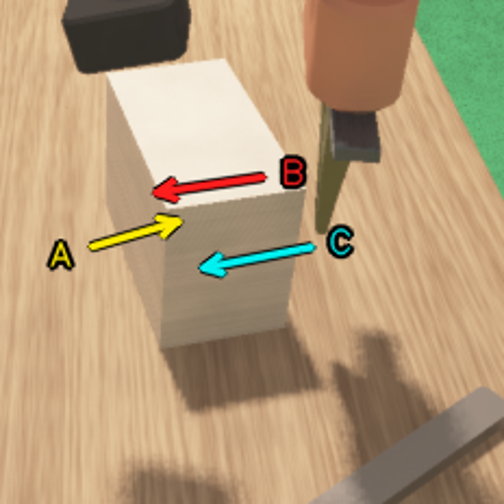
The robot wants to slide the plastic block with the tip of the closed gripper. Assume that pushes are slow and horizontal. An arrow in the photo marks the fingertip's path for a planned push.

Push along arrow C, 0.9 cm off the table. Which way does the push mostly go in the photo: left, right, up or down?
left

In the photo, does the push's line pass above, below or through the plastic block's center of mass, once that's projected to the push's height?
Below it

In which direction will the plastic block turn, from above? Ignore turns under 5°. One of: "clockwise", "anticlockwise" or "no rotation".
clockwise
